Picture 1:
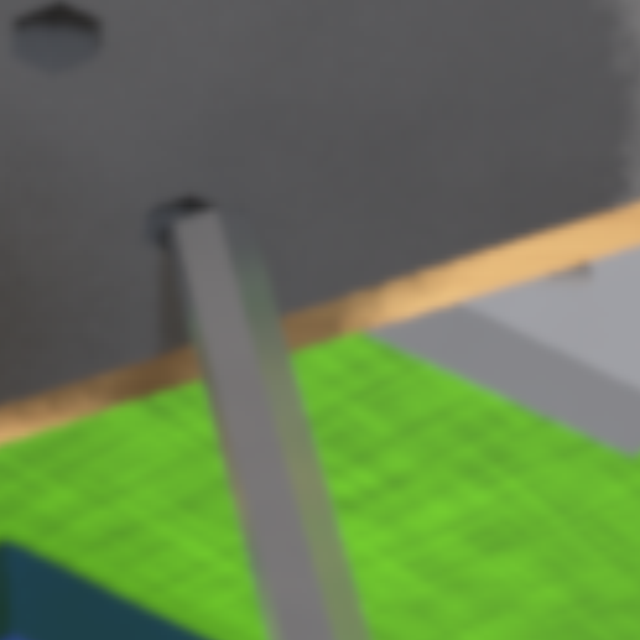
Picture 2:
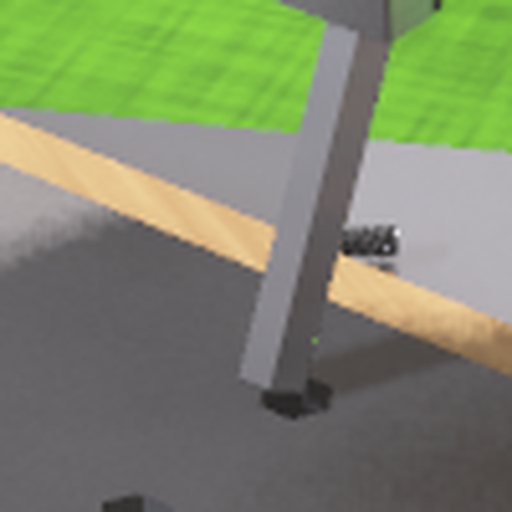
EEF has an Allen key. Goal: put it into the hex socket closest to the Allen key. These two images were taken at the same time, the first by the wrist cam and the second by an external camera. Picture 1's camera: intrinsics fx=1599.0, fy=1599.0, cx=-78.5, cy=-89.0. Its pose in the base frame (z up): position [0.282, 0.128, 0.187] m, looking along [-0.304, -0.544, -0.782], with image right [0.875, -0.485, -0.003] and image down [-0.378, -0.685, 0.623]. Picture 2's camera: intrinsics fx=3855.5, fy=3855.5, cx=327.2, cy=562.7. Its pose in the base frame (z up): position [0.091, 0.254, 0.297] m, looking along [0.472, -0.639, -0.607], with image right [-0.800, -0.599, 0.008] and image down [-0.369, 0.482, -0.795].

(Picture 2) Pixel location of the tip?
[271, 383]
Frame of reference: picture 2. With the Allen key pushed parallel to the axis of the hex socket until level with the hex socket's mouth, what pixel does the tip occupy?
[271, 393]
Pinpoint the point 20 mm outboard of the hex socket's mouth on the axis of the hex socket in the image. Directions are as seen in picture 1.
[223, 466]
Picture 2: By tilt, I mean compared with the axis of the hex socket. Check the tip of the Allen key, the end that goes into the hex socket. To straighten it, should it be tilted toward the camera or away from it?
Away from it
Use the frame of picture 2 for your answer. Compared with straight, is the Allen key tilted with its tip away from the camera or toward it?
It's tilted with its tip toward the camera.
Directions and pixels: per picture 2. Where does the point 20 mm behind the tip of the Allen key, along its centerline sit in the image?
[327, 162]
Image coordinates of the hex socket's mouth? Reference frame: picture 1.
[184, 226]
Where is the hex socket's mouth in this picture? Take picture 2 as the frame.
[296, 396]
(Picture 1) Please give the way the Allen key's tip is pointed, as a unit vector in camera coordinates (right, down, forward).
[-0.16, -0.83, 0.53]
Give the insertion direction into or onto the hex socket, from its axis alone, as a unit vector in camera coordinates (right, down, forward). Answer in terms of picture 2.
[-0.01, 0.79, 0.61]
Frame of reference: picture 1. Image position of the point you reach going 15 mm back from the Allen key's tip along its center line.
[261, 427]
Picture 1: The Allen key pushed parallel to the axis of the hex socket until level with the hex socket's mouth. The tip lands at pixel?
[204, 210]
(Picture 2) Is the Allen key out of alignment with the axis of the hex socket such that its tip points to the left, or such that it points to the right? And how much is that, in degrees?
13° left
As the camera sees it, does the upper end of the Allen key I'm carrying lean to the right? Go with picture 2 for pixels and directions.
Yes
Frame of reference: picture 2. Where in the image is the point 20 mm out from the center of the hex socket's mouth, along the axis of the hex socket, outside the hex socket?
[297, 197]
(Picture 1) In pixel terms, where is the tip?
[206, 221]
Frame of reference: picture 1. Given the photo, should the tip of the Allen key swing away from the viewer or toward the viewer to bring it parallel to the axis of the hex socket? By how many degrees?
21° away
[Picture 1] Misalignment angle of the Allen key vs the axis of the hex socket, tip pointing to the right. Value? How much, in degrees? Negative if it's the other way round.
-5
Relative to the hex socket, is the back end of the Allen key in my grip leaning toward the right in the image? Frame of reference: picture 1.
Yes
